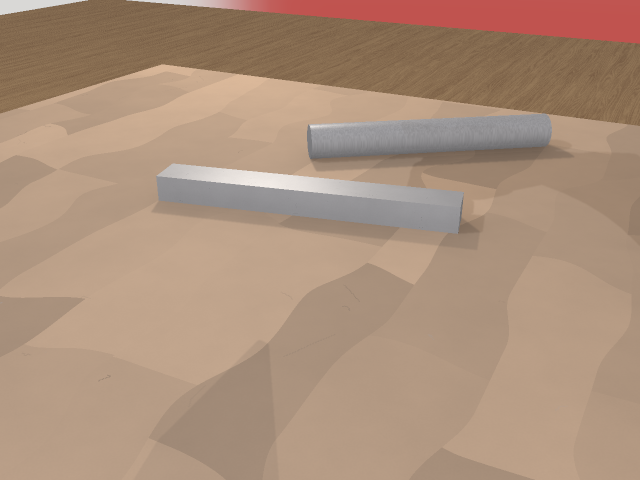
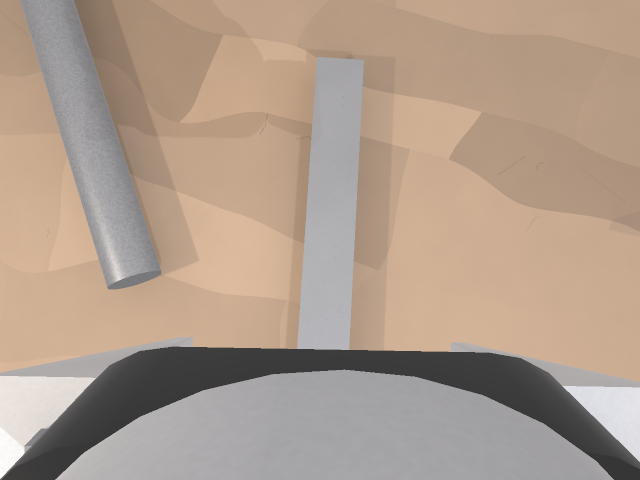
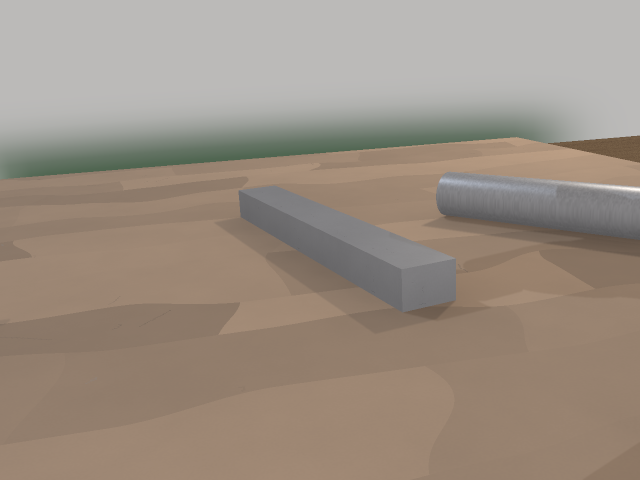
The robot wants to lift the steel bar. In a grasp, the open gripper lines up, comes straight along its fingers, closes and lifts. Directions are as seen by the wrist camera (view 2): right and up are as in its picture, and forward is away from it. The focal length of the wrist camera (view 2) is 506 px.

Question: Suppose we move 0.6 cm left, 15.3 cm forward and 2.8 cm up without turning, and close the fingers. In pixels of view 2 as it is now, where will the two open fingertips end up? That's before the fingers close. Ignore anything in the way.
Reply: [248, 241] and [371, 243]

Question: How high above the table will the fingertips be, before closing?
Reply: 0.4 cm

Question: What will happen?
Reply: It's held firmly, and lifts cleanly.

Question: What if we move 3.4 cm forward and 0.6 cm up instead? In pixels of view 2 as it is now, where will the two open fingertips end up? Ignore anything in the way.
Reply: [217, 306] and [425, 310]

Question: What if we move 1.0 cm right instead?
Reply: [228, 343] and [485, 348]

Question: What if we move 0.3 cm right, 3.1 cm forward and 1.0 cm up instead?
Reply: [226, 294] and [436, 298]

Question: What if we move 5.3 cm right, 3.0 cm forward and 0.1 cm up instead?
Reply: [373, 321] and [584, 325]

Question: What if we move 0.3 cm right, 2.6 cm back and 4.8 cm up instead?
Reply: [179, 154] and [495, 161]

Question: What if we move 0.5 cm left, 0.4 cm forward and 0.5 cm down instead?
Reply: [177, 357] and [428, 362]

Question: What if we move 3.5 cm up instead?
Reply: [193, 217] and [450, 223]
